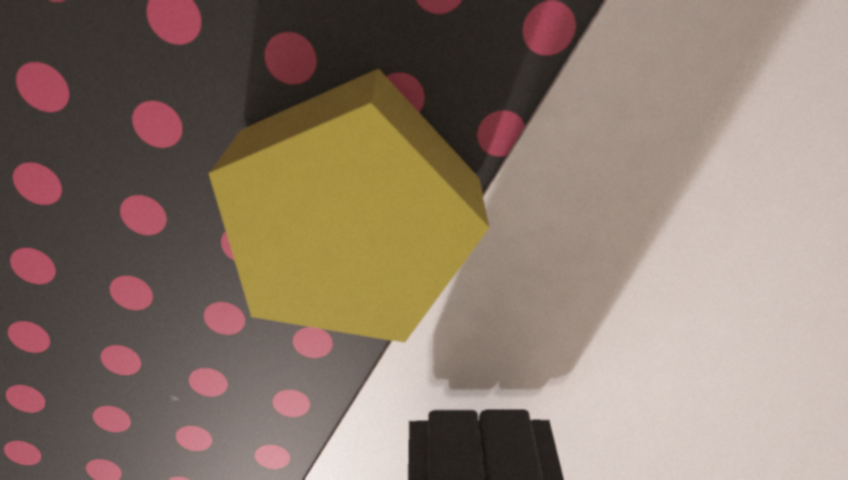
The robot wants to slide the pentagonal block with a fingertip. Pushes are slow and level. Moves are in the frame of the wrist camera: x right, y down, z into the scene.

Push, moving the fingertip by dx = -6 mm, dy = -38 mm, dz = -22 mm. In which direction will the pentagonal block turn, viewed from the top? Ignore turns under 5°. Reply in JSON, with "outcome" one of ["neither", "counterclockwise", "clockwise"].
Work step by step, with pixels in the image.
The push goes from (477, 431) to (450, 225).
In the image, it goes mostly up.
The center of mass is at (351, 213). Projected to the push's height, it's at (352, 206).
The push's line passes right of the center of mass.
Pushing up, right of the center of mass, turns it counterclockwise.
Answer: {"outcome": "counterclockwise"}
